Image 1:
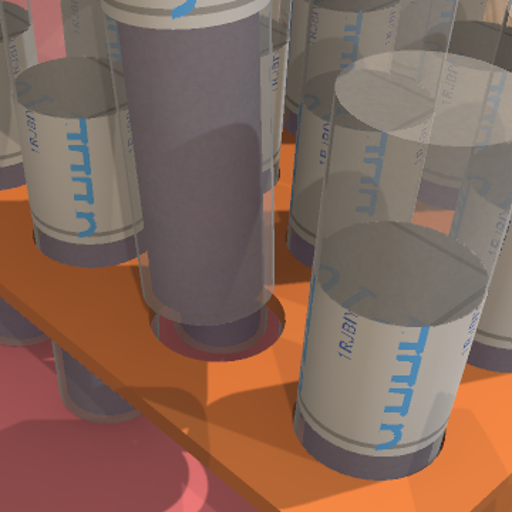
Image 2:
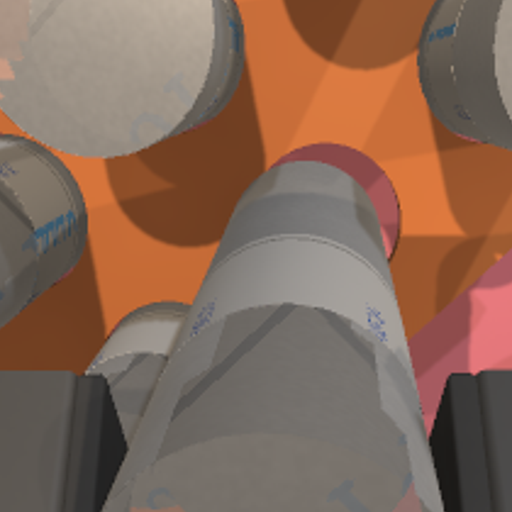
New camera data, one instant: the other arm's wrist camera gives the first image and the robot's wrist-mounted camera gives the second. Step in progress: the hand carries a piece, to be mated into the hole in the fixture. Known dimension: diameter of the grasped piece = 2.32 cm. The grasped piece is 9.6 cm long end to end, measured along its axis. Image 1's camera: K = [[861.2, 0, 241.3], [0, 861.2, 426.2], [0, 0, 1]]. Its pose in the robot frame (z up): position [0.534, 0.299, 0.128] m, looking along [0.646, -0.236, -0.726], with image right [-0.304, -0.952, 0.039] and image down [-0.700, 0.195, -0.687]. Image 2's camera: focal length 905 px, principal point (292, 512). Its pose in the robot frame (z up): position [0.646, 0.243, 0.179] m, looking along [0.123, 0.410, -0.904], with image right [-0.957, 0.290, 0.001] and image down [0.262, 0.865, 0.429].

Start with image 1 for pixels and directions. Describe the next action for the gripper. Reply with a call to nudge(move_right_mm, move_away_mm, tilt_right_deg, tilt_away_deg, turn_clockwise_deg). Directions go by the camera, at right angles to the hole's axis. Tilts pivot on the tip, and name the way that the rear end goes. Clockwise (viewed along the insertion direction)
nudge(1.6, -3.1, 4, -2, 0)
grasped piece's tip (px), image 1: (208, 289)
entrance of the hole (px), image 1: (217, 315)
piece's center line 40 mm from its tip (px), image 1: (191, 58)
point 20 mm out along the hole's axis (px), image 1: (219, 217)
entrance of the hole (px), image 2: (324, 225)
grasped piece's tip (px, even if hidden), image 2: (304, 239)
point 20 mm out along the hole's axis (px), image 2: (329, 246)
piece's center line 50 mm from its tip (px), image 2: (294, 349)
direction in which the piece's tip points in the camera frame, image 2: [0.03, -0.49, 0.87]
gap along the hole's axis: 3.4 mm
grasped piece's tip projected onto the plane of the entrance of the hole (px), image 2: (304, 235)
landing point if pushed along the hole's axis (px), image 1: (208, 304)

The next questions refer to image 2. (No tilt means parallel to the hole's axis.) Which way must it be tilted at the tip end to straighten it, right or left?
left

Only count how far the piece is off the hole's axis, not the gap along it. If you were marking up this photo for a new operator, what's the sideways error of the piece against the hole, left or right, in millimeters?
Left, 3.1 mm
